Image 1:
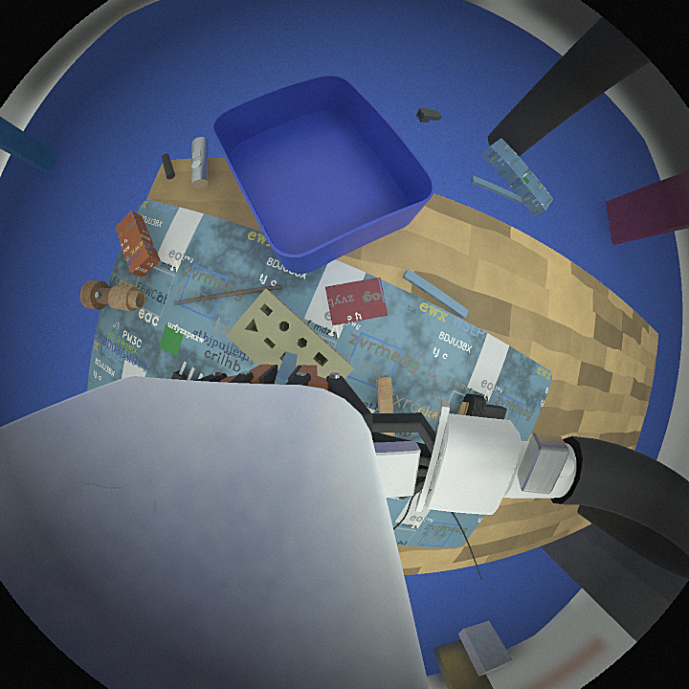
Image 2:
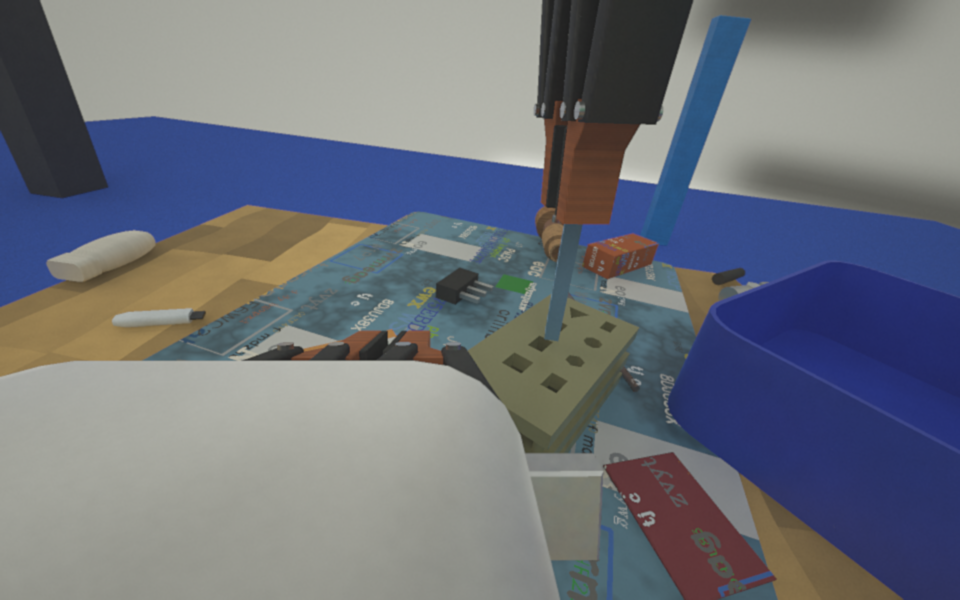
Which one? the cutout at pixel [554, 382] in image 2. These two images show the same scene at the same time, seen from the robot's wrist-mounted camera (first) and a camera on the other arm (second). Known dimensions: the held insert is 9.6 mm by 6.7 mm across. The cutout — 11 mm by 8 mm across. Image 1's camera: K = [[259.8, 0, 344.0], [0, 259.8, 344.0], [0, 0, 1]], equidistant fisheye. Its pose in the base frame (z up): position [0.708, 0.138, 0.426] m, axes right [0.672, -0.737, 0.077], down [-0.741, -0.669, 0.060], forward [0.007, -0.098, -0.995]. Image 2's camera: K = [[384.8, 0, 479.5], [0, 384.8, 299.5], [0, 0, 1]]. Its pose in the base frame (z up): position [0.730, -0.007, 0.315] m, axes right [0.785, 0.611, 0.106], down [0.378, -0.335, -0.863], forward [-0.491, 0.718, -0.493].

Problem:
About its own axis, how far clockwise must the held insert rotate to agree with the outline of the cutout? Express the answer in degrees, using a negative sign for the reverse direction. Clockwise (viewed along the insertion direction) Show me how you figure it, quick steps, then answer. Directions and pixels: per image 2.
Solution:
Across its tip, its midline runs from [544, 333] to [558, 335]
Matched to the cutout, that would run from [545, 331] to [557, 337]
So it's rolled about 26° anticlockwise
Answer: 26
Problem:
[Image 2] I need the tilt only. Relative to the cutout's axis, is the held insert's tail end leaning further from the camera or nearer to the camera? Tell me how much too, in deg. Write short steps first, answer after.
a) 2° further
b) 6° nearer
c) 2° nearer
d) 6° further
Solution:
Tip at [551, 334]
50 mm back along its center line: [569, 240]
If it were straight, that would be at [575, 236]
The difference has a component of 3.9 px nearer to the camera
At about 0.78 px/mm, that's 3.9 / 0.78 = 5.0 mm
Its tail end leans asin(5.0 / 50) = 6° that way, so its tip points further from the camera
Answer: b
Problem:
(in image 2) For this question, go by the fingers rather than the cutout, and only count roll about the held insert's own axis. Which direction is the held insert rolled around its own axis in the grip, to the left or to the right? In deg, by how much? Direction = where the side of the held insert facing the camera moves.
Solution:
left, 16°
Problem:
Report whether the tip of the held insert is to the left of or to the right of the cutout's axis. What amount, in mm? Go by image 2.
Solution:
left, 6.4 mm
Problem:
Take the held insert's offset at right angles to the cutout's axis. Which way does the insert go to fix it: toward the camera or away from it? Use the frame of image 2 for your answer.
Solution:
Toward the camera, 23.9 mm.
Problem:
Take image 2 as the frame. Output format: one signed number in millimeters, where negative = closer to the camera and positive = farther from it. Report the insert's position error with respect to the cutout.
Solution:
23.9
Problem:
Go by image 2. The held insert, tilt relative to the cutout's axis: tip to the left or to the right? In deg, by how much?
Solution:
right, 2°
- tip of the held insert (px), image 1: [290, 356]
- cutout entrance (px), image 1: [320, 359]
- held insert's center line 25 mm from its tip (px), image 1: [289, 362]
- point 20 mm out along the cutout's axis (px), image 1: [320, 362]
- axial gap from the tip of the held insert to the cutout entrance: 8.8 mm
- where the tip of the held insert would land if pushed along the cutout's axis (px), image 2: [548, 348]
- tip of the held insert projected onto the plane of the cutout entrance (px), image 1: [292, 355]
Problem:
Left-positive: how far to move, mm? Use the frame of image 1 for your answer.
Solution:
-24.6 mm
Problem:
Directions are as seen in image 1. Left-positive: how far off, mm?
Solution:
24.6 mm
